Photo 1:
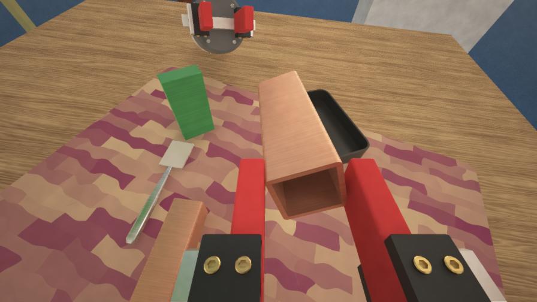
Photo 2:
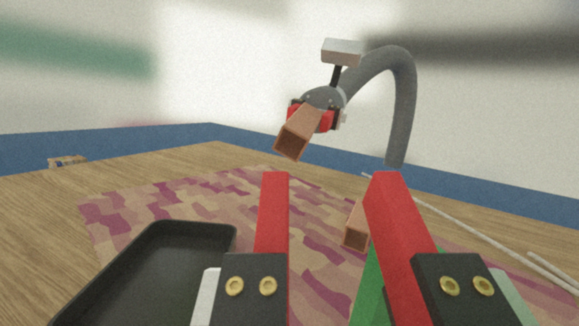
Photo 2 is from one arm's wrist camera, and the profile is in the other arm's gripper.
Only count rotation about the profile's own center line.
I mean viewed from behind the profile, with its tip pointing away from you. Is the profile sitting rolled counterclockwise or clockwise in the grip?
counterclockwise

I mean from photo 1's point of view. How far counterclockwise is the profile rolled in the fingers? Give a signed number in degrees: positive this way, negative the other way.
18

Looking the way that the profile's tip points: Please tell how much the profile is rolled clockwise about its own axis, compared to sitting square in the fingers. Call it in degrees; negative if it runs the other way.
-18
